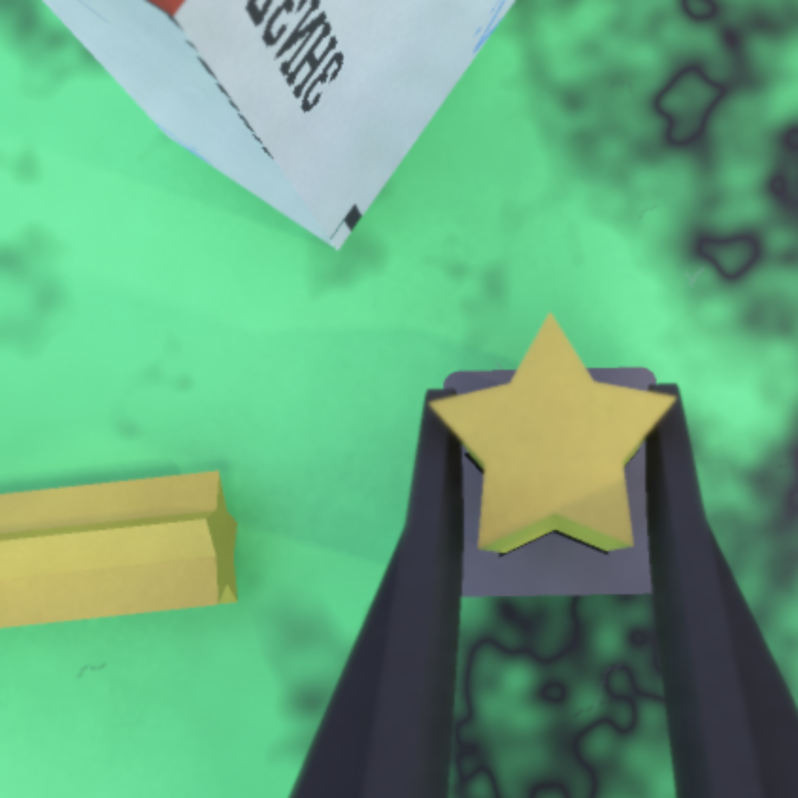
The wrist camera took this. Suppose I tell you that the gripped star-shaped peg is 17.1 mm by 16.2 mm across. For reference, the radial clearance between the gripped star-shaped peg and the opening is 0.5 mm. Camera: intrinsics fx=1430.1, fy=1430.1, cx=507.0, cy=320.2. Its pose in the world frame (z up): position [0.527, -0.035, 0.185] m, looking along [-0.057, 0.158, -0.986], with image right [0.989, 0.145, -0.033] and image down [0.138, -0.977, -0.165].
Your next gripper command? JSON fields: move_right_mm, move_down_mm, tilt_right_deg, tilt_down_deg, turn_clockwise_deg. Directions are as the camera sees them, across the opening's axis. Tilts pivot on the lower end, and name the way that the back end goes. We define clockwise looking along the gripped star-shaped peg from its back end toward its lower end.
{"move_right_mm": -0.2, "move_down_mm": -0.3, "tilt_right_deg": 0, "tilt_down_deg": 0, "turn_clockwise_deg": 0}
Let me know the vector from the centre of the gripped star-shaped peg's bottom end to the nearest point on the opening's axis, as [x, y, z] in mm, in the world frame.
[-0.3, 0.2, 0.0]
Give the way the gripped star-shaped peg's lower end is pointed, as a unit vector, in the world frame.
[0.00, 0.00, -1.00]
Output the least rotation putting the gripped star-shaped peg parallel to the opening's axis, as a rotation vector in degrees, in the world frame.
[0, 0, 0]
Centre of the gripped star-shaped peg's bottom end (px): (554, 481)
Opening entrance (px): (551, 480)
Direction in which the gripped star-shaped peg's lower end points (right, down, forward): [0.03, 0.16, 0.99]
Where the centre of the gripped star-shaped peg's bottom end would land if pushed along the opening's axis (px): (554, 483)
